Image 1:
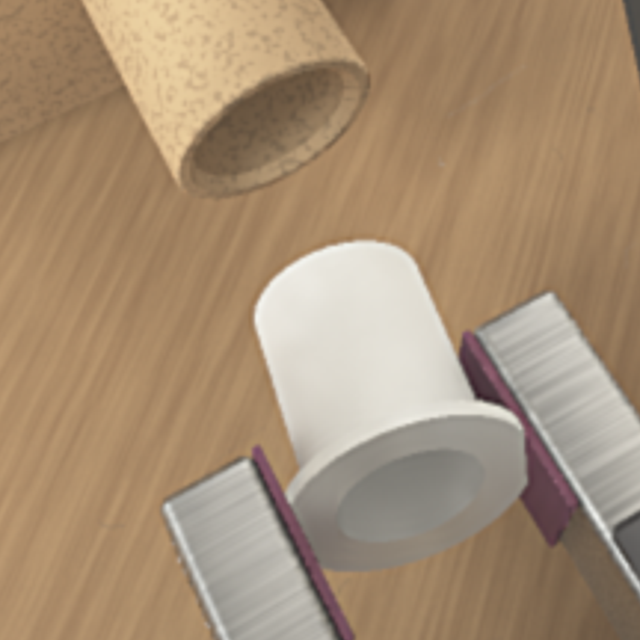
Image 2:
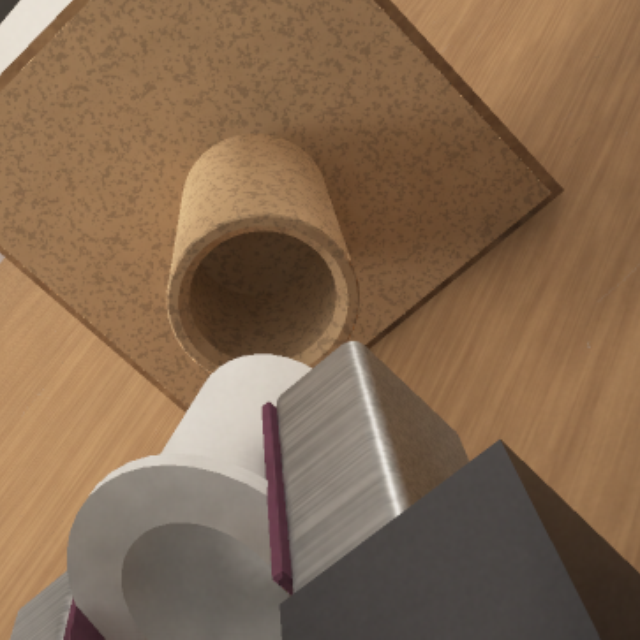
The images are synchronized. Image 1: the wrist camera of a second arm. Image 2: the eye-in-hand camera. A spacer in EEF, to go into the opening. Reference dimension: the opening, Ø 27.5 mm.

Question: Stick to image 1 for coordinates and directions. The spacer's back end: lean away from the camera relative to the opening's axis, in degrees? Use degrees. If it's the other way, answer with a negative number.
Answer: -16
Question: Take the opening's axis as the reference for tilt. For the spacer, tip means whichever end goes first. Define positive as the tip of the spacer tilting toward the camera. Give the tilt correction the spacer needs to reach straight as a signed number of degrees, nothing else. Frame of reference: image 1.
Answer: 16
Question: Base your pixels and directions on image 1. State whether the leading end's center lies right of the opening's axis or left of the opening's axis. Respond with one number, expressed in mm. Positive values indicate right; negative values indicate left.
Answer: -5
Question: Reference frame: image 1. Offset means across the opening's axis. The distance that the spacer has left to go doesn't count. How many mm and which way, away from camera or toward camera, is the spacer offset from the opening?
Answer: 4 mm away from the camera.
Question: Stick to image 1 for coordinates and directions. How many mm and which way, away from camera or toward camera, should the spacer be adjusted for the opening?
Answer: 4 mm toward the camera.
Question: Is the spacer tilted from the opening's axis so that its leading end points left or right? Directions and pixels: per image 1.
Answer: Right
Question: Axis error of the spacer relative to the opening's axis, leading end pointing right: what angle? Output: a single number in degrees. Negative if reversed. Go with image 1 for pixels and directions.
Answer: 8
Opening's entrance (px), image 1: (276, 132)
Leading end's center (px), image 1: (337, 300)
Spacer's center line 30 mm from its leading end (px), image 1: (405, 482)
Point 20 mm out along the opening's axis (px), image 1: (337, 235)
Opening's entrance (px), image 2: (263, 303)
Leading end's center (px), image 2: (276, 432)
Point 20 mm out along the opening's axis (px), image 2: (268, 368)
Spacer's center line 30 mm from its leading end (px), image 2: (210, 589)
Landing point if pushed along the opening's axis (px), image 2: (267, 334)
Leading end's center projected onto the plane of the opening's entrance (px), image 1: (256, 157)
